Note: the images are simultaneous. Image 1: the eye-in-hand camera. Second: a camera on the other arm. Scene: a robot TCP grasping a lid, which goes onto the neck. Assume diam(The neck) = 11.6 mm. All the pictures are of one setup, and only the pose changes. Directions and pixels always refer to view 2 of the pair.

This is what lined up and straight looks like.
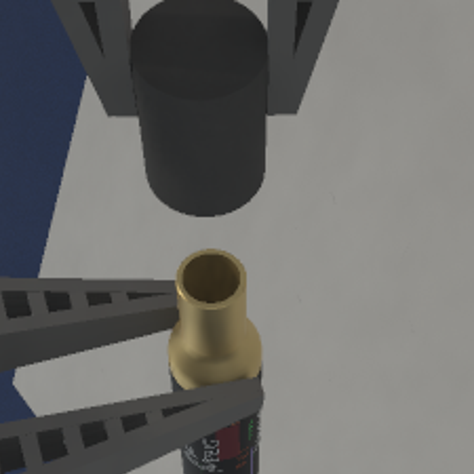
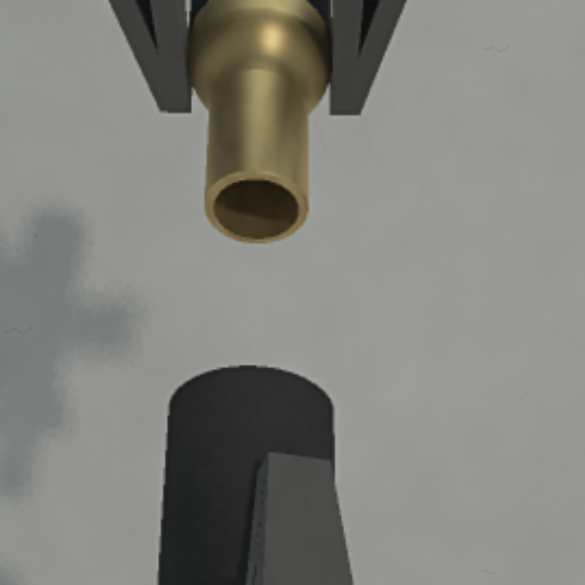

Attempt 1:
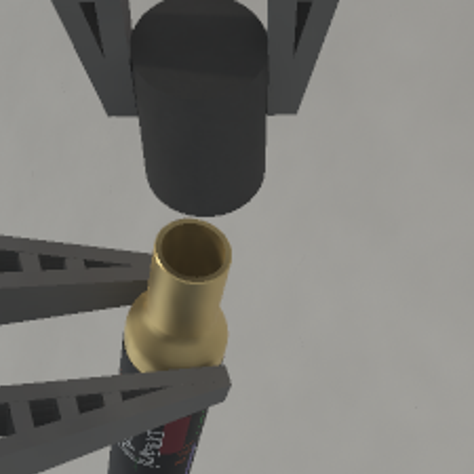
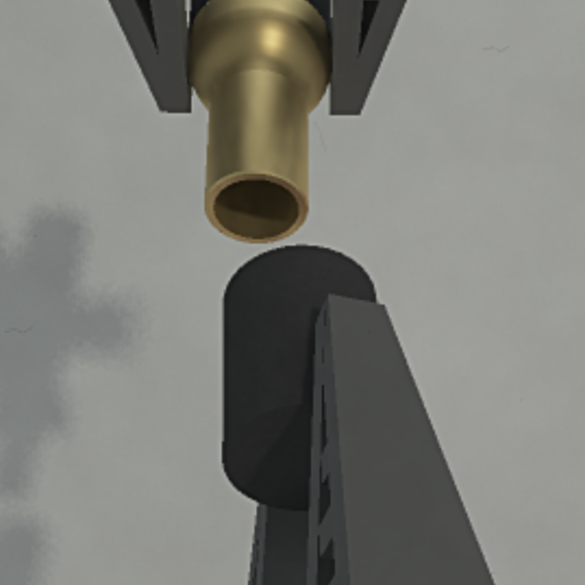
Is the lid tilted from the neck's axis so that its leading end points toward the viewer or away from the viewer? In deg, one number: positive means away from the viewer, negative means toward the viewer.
9.5
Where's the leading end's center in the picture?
(299, 303)
